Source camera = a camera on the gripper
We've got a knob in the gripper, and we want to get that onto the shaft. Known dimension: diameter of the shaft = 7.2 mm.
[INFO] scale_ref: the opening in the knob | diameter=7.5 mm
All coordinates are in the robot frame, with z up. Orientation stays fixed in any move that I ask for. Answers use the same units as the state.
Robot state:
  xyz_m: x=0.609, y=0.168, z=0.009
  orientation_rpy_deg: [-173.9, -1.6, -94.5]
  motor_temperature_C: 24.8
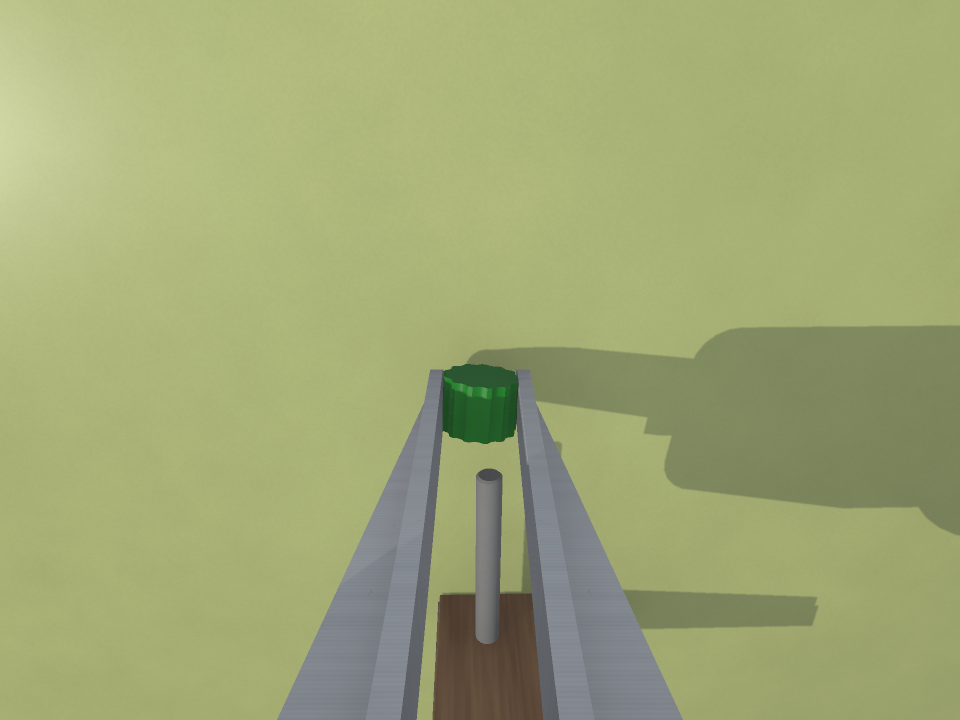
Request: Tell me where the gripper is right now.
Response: x=0.609, y=0.168, z=0.009
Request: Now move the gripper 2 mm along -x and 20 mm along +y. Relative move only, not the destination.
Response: x=-0.002, y=0.020, z=0.000
